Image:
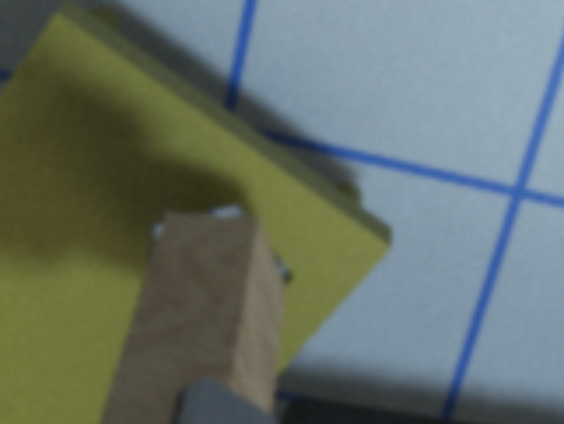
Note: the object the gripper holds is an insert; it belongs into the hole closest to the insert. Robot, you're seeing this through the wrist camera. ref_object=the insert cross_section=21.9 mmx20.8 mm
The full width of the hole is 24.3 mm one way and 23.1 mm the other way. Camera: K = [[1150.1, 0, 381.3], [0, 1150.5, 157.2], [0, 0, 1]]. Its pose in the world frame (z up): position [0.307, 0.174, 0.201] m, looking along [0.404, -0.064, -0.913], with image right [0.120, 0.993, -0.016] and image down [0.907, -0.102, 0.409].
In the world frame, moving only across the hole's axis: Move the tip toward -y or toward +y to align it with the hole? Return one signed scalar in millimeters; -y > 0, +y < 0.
2.1

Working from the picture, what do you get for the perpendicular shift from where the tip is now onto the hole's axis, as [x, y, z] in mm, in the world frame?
[5.2, -2.1, 0.0]

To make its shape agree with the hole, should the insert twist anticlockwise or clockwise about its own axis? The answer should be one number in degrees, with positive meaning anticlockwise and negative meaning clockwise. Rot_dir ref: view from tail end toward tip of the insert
19

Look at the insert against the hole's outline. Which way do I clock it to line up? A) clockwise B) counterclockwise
B

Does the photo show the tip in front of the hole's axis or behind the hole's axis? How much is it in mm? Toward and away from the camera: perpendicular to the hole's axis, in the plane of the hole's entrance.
5.6 mm in front

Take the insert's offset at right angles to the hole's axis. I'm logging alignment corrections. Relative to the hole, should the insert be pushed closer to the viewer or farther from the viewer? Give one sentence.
It should be pushed farther from the viewer.

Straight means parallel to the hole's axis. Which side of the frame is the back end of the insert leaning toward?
Right

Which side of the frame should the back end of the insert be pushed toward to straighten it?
Left

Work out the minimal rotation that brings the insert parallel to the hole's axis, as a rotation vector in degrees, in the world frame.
[0, -5, 0]
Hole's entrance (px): (213, 273)
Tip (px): (213, 266)
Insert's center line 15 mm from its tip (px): (200, 328)
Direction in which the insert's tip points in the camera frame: [0.00, -0.49, 0.87]
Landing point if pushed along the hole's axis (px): (220, 243)
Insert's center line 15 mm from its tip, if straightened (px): (197, 320)
